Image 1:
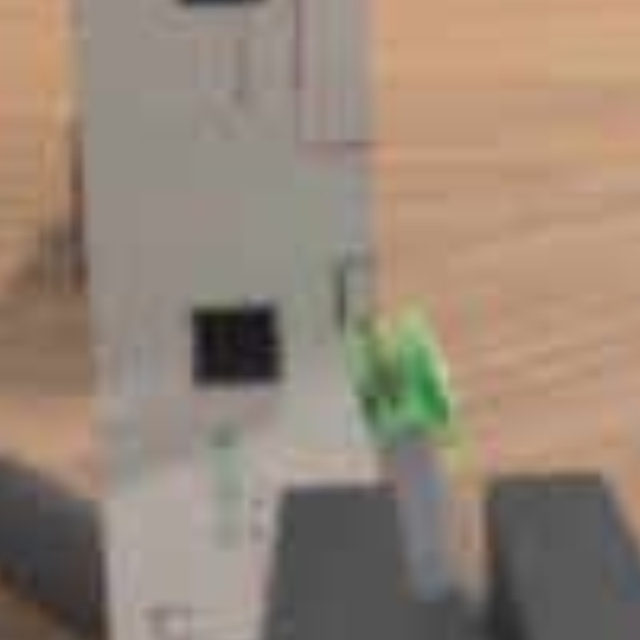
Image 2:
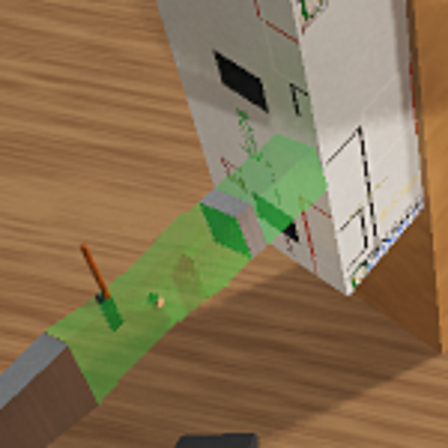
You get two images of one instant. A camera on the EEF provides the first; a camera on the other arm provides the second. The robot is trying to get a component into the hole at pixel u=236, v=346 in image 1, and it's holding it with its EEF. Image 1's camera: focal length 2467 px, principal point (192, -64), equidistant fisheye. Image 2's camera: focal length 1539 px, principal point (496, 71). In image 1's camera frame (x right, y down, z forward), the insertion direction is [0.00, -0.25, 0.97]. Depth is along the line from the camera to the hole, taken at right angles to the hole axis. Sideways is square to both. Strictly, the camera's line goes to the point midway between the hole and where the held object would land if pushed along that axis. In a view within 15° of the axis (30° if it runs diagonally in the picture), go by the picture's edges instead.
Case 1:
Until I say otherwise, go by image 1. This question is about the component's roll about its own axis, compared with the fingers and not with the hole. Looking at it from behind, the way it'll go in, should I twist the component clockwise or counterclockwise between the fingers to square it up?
clockwise
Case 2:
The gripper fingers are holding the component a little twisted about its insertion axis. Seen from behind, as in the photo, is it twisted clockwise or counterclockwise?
Counterclockwise
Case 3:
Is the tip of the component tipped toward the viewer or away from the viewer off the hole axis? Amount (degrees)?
away, 9°
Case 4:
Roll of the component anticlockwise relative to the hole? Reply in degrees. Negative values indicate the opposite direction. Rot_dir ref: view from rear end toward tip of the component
20
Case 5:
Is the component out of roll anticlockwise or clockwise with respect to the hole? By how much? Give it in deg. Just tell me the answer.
anticlockwise, 20°
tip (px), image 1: (397, 353)
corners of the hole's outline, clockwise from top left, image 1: (192, 310), (276, 306), (278, 381), (196, 385)
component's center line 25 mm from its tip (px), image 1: (418, 462)
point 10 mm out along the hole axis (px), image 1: (238, 407)
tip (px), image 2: (303, 160)
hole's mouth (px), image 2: (241, 81)
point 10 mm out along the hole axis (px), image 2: (173, 151)
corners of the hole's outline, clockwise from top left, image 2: (214, 51), (259, 79), (267, 111), (223, 83)
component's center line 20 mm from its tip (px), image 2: (154, 294)
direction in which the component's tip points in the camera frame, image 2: [0.60, -0.57, 0.57]
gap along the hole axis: 3.6 mm
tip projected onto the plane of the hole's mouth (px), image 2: (327, 134)
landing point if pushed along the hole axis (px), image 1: (393, 332)
